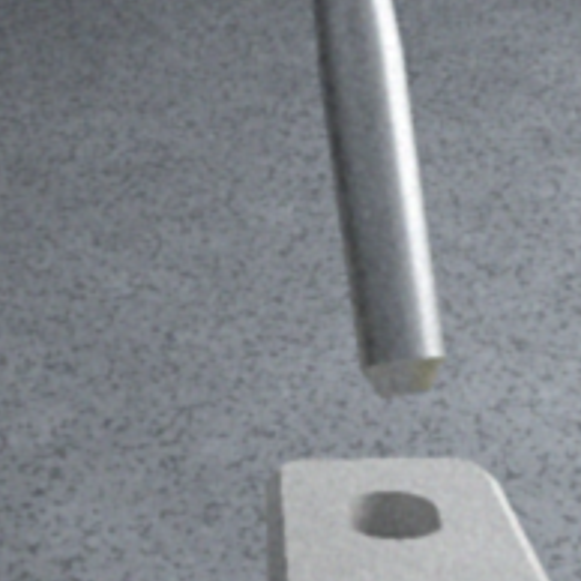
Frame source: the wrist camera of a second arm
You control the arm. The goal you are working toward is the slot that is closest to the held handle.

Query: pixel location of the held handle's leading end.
(406, 393)
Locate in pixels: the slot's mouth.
(392, 514)
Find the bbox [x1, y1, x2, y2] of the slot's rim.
[344, 491, 442, 539]
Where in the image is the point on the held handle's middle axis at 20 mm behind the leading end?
(386, 251)
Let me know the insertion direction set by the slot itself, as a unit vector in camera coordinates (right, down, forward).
[-0.03, 0.92, 0.39]
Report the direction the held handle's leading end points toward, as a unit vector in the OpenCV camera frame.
[0.14, 0.99, 0.05]
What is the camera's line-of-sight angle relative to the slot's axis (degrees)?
69°
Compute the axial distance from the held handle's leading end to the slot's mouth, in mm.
15.5 mm
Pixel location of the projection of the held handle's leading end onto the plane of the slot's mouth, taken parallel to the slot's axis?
(402, 496)
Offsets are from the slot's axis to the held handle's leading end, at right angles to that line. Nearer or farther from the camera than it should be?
farther
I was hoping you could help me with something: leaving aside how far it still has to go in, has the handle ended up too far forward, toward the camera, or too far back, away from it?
back
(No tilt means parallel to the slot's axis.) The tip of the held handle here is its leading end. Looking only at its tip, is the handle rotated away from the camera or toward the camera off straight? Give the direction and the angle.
Toward the camera, 19°
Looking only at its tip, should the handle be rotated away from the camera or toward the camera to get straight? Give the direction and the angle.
Away from the camera, 19°
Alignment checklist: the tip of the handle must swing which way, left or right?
left
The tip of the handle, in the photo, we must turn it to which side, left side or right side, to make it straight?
left
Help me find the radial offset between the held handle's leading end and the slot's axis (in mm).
7.2 mm
